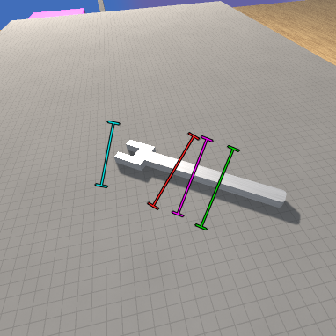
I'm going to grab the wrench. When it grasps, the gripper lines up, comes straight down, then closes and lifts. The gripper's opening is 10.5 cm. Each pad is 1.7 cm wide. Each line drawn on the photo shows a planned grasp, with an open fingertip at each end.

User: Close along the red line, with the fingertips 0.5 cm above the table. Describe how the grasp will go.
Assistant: It's held firmly, and lifts cleanly.
